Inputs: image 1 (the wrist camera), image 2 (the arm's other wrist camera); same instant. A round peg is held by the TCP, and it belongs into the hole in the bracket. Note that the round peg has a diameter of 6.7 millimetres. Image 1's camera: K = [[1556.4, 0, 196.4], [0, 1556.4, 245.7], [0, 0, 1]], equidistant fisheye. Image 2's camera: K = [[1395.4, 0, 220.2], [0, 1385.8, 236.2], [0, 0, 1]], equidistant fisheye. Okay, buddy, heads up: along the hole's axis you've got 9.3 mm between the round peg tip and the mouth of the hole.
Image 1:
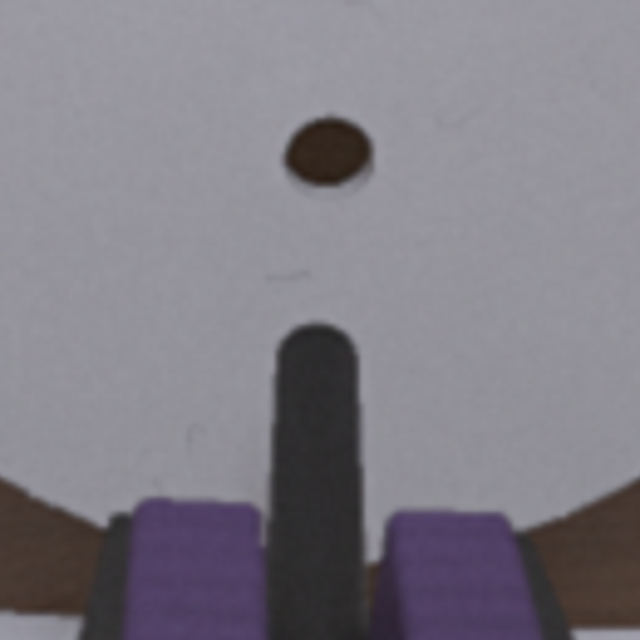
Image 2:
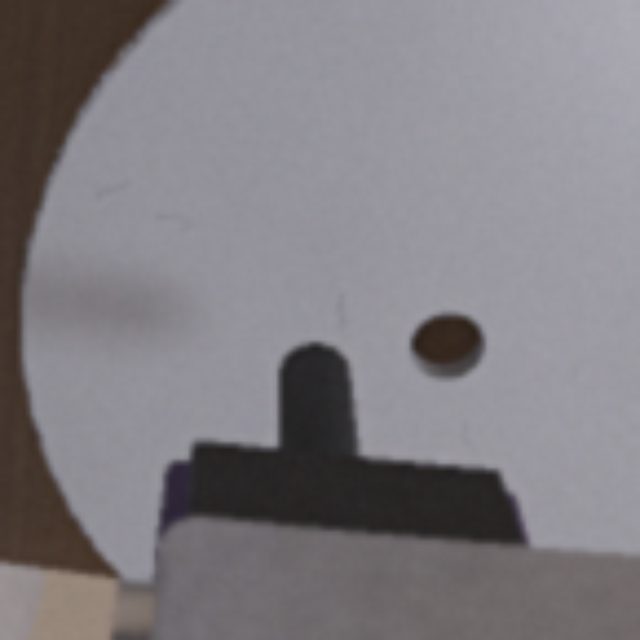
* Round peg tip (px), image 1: (316,359)
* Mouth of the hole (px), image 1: (329,159)
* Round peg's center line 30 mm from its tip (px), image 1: (315,594)
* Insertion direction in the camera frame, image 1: [0.00, -0.44, 0.90]
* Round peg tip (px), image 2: (314,375)
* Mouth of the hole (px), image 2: (447,346)
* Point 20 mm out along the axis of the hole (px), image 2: (471,461)
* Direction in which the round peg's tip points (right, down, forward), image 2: [0.03, -0.37, 0.93]
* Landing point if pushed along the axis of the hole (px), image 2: (312,326)
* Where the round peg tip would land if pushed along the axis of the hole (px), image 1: (309,304)
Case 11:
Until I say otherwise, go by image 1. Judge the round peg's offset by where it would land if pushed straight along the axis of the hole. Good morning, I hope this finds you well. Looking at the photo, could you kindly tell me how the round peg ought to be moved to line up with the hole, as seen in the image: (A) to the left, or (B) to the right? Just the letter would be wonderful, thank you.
B
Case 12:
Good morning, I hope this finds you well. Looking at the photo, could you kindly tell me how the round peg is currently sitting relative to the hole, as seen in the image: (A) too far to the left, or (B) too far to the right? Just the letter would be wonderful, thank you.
A
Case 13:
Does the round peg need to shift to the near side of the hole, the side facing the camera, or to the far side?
near
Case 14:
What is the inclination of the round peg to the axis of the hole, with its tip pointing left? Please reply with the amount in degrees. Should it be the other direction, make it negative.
-4
